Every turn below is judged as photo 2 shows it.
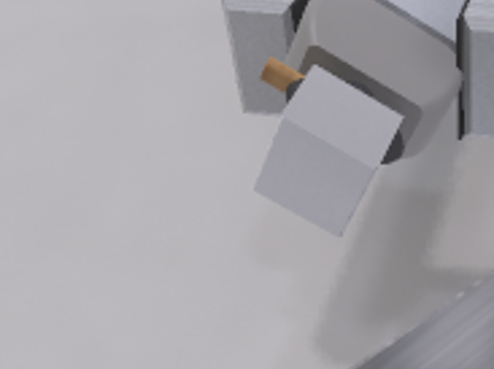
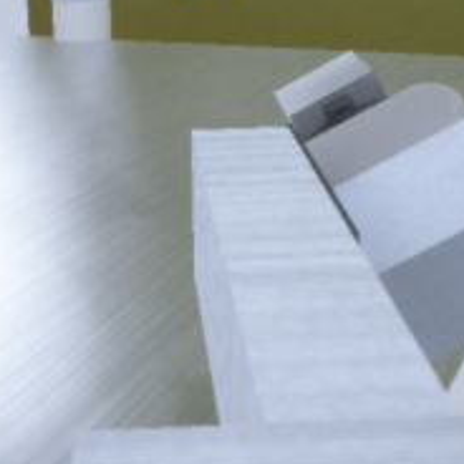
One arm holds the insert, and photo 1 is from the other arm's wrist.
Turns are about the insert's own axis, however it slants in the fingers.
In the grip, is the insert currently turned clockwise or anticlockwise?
anticlockwise

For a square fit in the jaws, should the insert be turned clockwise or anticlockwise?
clockwise
